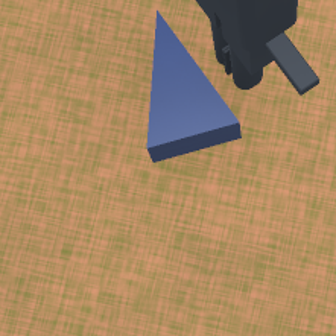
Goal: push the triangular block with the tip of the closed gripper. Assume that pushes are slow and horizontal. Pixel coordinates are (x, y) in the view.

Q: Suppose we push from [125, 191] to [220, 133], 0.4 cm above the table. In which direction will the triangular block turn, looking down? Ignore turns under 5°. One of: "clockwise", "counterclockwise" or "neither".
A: counterclockwise
